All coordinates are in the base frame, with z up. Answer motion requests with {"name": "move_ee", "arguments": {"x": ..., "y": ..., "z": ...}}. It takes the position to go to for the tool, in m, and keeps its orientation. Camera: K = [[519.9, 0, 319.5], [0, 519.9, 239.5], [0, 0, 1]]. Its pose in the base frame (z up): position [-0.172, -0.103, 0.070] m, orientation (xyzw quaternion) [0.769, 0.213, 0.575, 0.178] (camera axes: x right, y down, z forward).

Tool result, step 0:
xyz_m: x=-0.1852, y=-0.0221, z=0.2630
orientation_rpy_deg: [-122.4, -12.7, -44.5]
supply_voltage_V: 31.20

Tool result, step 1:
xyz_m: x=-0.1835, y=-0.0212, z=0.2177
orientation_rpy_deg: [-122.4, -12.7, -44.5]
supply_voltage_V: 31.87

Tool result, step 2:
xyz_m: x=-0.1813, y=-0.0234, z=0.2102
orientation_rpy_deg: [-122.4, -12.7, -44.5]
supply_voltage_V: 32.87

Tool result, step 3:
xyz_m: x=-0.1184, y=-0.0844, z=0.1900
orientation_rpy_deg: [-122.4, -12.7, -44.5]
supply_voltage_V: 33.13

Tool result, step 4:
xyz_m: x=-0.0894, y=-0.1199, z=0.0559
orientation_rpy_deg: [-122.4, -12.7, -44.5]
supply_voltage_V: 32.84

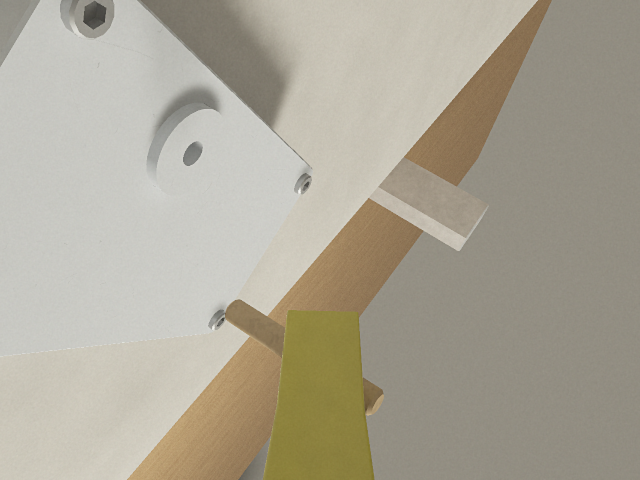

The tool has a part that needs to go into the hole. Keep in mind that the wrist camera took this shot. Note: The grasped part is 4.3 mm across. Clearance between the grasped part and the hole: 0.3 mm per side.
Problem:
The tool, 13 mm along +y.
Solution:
{"name": "move_ee", "arguments": {"x": -0.0894, "y": -0.1069, "z": 0.0559}}
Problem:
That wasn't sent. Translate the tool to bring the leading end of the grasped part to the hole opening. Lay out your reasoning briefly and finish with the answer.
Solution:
Now at x=-0.0894, y=-0.1199, z=0.0559
Move by x=-0.0044, y=0.0191, z=-0.0198
x: -0.0894 - 0.0044 = -0.0938
y: -0.1199 + 0.0191 = -0.1008
z: 0.0559 - 0.0198 = 0.0361
=> {"name": "move_ee", "arguments": {"x": -0.0938, "y": -0.1008, "z": 0.0361}}
